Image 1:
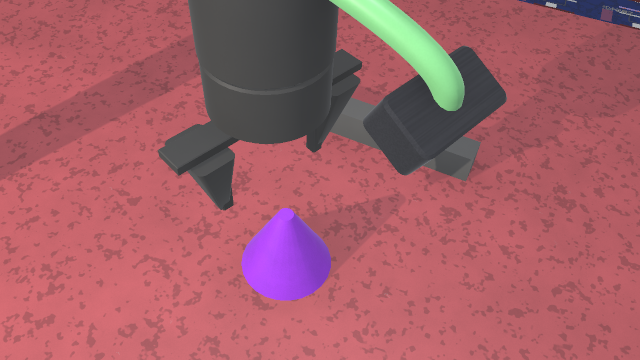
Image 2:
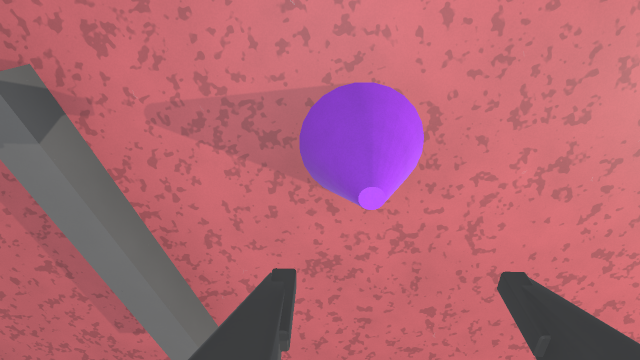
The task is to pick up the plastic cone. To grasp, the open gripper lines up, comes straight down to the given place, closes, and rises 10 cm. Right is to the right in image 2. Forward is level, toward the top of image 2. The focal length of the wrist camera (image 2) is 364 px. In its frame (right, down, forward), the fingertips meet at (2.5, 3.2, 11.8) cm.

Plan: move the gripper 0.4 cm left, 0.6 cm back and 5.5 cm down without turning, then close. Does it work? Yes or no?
No
